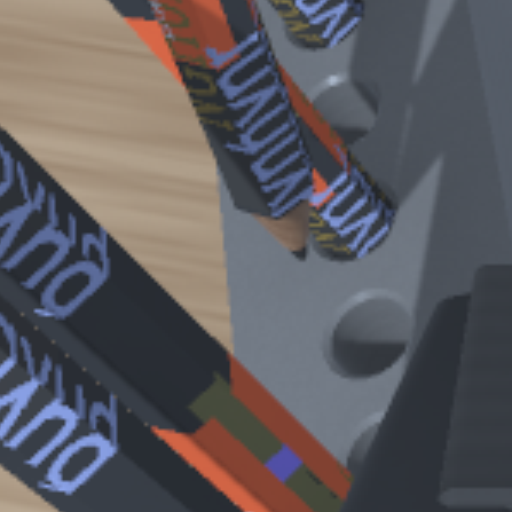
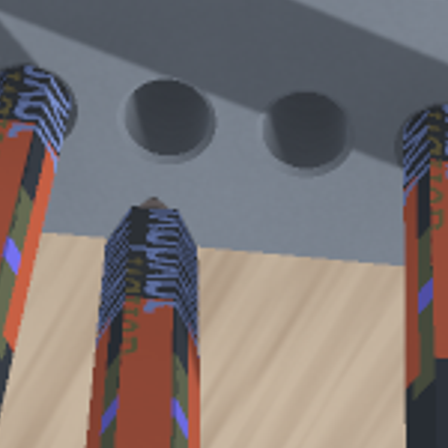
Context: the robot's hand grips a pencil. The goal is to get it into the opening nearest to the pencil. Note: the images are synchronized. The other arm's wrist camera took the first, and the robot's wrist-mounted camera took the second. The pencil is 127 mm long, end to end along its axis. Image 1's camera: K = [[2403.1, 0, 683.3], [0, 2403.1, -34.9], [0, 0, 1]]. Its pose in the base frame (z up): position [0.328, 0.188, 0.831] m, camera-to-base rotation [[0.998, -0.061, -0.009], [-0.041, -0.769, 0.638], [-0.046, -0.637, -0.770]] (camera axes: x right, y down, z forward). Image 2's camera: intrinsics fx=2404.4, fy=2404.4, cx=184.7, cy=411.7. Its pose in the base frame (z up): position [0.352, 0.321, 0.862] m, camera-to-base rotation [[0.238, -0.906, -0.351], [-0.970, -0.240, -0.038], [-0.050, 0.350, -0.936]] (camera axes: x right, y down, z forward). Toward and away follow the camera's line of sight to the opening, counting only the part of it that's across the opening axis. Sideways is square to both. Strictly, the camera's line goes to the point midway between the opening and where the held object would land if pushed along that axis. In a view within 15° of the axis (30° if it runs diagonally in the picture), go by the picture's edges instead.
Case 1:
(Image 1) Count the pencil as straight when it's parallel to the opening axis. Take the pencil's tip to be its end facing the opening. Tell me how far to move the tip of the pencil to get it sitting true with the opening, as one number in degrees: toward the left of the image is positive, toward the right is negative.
-10.6°
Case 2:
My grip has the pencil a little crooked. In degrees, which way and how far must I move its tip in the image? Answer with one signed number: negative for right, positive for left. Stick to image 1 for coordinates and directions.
-10.6°
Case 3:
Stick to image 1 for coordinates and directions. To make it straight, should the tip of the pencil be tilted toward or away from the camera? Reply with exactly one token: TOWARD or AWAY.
TOWARD
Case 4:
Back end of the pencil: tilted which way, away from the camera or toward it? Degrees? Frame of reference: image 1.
Toward the camera, 9.2°
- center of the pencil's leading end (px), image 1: (302, 256)
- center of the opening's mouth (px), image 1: (368, 333)
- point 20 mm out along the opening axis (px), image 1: (286, 242)
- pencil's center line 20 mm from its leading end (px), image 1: (261, 150)
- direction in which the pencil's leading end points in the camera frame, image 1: [0.06, 0.59, 0.80]
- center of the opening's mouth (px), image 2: (166, 121)
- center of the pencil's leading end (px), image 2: (153, 200)
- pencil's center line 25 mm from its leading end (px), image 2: (150, 283)
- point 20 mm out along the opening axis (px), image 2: (151, 218)
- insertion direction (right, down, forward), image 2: [0.07, -0.58, 0.81]
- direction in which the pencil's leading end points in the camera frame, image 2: [0.00, -0.38, 0.93]
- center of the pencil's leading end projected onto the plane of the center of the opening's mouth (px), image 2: (166, 119)
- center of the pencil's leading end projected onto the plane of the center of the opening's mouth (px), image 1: (370, 332)
